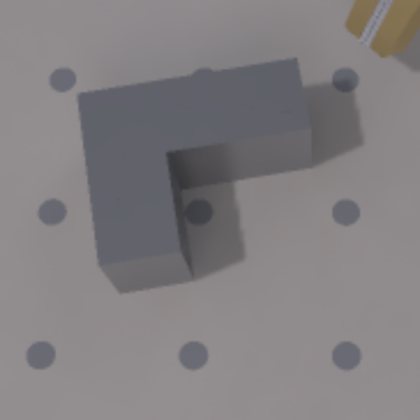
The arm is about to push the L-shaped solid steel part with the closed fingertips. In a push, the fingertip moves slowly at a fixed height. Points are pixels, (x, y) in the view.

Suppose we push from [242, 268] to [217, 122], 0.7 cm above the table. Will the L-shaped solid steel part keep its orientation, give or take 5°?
No.
